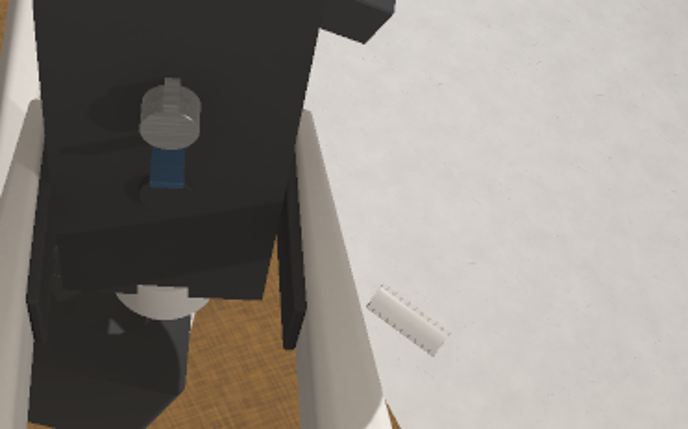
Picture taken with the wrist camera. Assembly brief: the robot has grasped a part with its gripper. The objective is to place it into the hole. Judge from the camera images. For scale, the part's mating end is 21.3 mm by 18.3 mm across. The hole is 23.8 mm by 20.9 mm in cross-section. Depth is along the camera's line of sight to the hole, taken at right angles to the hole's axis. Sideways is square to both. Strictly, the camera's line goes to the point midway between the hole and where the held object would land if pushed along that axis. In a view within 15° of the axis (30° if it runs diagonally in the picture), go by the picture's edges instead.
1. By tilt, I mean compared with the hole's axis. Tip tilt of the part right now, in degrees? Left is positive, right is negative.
-17°
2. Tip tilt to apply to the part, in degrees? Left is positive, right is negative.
+17°
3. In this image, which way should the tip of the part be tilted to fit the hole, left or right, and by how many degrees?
Left, 17 degrees
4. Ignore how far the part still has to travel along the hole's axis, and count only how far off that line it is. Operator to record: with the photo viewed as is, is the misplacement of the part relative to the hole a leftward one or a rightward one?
Rightward
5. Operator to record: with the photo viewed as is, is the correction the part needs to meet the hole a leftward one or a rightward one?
Leftward
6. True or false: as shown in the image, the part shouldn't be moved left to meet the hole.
False
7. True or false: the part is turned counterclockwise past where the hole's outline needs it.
True
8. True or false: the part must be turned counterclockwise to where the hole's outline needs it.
False
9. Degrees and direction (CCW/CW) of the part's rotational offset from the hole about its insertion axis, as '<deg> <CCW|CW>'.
3 CCW
